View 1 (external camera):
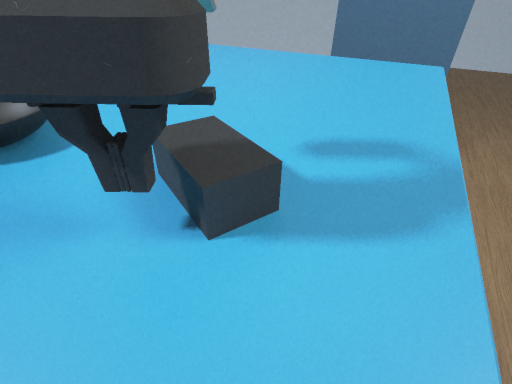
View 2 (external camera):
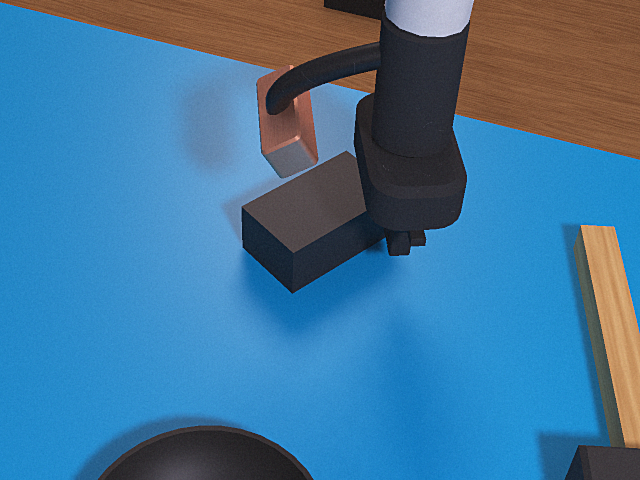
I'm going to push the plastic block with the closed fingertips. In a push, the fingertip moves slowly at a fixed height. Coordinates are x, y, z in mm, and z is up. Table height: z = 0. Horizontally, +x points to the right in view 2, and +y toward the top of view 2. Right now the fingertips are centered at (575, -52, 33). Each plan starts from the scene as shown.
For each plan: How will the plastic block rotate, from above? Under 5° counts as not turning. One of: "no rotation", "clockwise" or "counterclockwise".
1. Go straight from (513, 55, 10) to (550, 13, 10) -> clockwise
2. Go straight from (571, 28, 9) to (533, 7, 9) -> counterclockwise
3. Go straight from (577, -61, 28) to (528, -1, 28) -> counterclockwise
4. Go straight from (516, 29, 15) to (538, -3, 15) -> clockwise
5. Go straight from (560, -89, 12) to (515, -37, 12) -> clockwise
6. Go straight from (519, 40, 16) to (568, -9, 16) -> clockwise
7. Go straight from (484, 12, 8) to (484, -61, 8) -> counterclockwise
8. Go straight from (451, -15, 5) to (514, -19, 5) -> counterclockwise
